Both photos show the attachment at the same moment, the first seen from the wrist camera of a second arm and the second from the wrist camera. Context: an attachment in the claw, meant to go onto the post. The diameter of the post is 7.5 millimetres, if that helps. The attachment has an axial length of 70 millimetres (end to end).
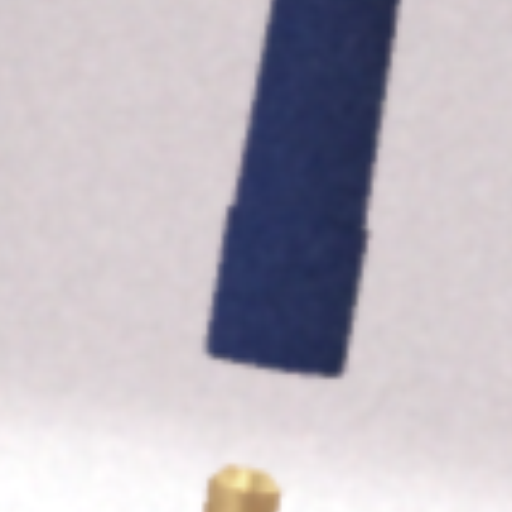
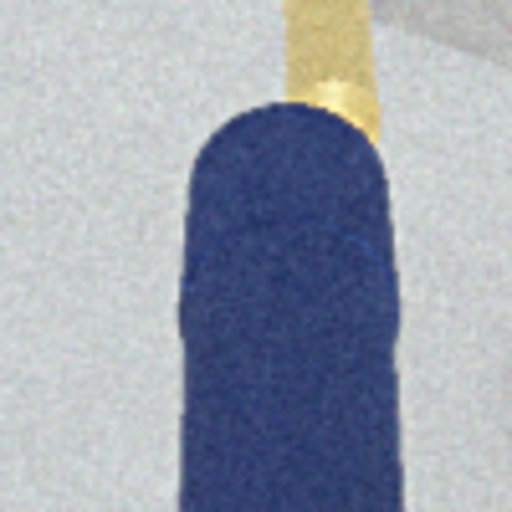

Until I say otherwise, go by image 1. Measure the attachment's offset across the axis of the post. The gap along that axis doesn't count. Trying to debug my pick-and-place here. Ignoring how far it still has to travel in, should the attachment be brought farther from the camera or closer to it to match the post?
Closer

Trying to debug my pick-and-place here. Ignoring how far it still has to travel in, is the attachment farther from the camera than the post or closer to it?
Farther

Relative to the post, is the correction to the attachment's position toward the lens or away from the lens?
Toward the lens

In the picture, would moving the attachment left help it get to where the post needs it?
Yes

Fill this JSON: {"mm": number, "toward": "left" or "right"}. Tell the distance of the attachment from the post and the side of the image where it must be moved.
{"mm": 1, "toward": "left"}

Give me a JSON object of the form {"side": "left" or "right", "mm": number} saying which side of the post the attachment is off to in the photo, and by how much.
{"side": "right", "mm": 1}
